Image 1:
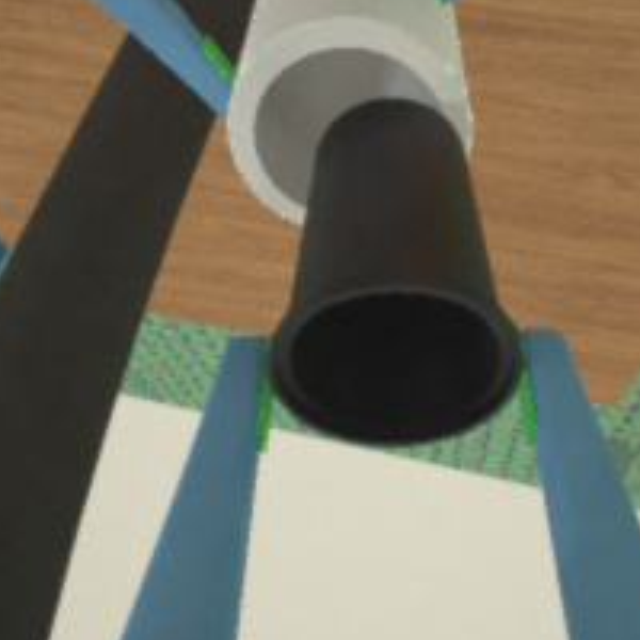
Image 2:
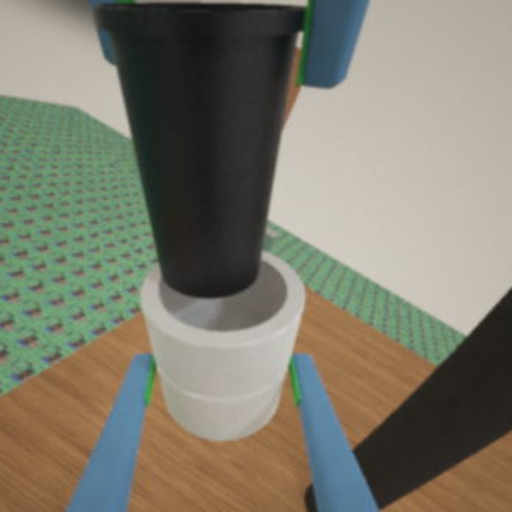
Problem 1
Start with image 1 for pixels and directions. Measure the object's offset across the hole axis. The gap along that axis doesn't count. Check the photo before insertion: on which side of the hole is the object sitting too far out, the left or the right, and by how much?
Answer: The right, 6.3 mm

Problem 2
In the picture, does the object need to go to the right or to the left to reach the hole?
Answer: It needs to go to the left.

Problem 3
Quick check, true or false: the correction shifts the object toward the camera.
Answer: True

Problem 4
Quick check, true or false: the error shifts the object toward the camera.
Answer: False

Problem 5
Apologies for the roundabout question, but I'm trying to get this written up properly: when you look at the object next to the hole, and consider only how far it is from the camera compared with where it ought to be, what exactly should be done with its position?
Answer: Move it closer to the camera
